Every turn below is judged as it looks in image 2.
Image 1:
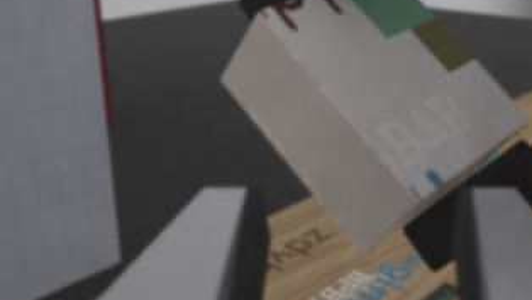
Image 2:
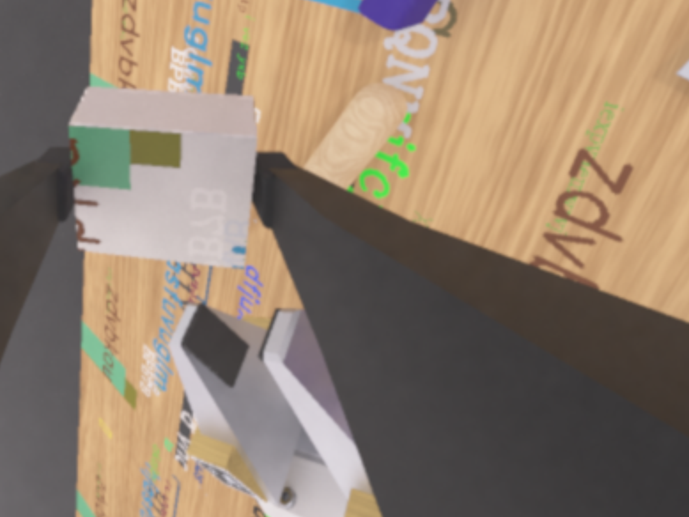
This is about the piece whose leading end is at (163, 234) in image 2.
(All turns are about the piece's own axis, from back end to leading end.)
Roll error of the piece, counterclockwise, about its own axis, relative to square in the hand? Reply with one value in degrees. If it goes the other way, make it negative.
-6
